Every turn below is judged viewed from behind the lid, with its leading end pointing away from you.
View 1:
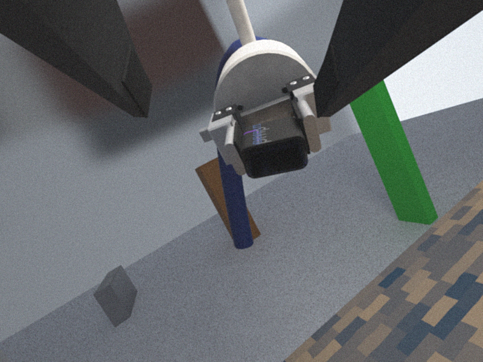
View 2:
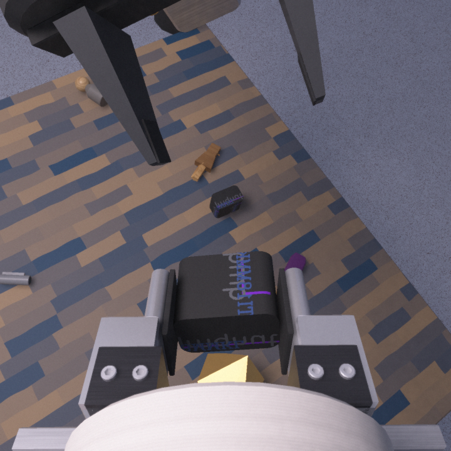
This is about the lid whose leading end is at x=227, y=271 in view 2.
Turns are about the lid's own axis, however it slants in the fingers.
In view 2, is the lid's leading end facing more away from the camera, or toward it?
Away

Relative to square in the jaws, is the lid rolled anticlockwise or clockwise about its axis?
Anticlockwise

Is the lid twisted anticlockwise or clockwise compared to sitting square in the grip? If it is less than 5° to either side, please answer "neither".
Anticlockwise
